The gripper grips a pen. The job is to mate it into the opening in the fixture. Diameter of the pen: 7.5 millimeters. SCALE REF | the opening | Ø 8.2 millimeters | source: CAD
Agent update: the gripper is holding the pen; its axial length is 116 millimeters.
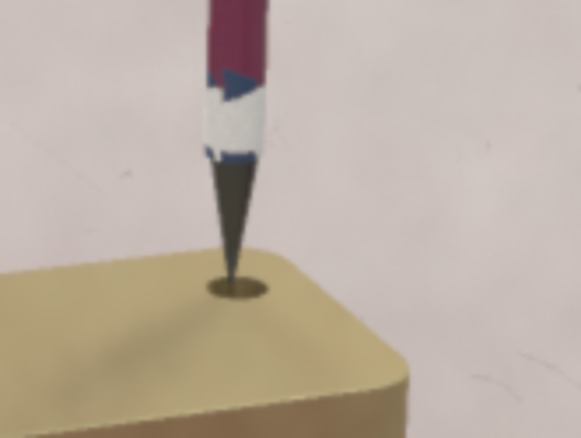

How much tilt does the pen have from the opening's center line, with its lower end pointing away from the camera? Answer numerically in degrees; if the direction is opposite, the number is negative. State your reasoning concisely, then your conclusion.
If it were straight, the pen would be seen about 69° from end-on
It's seen about 69° from end-on
Its top leans 69 - 69 = 0°
So: 0
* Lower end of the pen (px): [231, 281]
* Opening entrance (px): [236, 287]
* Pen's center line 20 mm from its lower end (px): [235, 130]
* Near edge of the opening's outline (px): [236, 299]
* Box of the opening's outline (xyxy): [205, 276, 268, 299]
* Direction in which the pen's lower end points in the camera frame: [-0.03, 0.87, 0.50]
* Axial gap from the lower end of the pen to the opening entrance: 1.1 mm
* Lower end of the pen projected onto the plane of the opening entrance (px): [230, 289]
